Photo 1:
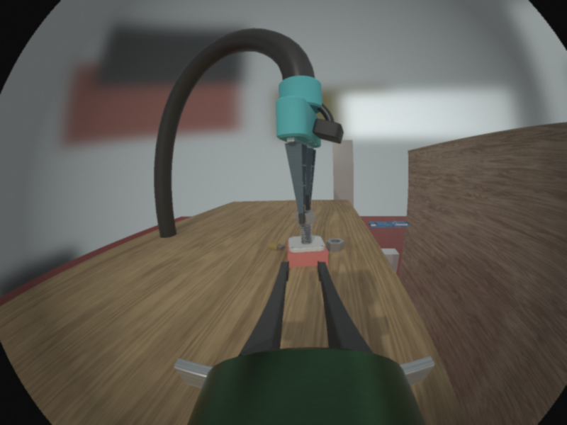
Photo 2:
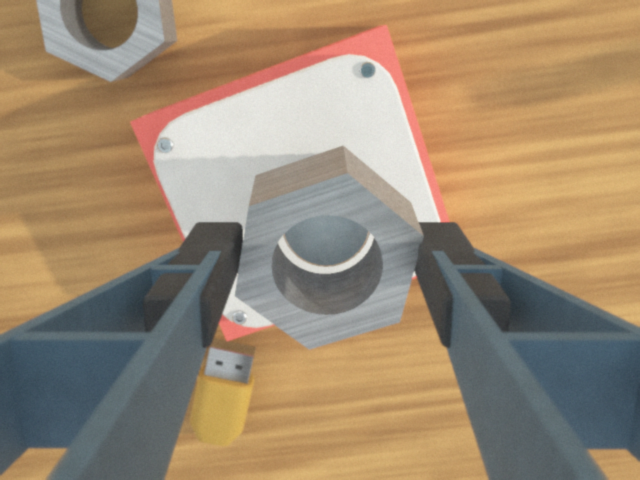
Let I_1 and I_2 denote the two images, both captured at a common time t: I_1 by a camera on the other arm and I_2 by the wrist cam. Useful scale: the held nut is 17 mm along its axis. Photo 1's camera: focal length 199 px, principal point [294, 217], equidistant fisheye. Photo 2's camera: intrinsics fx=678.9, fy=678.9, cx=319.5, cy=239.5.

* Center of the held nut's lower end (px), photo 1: [306, 222]
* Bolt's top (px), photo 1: [306, 224]
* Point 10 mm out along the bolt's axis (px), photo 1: [305, 218]
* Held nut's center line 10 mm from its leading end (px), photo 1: [305, 216]
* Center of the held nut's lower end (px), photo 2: [325, 229]
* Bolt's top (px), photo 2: [326, 225]
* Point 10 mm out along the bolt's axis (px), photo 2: [326, 238]
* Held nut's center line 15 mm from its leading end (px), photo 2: [327, 261]
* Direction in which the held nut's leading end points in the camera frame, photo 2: [-0.01, -0.42, 0.91]
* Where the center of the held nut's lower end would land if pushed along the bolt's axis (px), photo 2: [325, 224]
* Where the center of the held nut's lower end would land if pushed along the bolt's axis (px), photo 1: [306, 224]

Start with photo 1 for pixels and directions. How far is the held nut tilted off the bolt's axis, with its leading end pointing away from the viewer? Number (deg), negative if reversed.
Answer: -1

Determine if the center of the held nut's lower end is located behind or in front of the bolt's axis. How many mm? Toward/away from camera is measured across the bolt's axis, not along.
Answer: Behind, 0.1 mm

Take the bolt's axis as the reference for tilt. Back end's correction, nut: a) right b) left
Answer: a

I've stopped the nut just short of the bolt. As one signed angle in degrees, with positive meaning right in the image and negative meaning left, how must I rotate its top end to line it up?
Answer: 8°
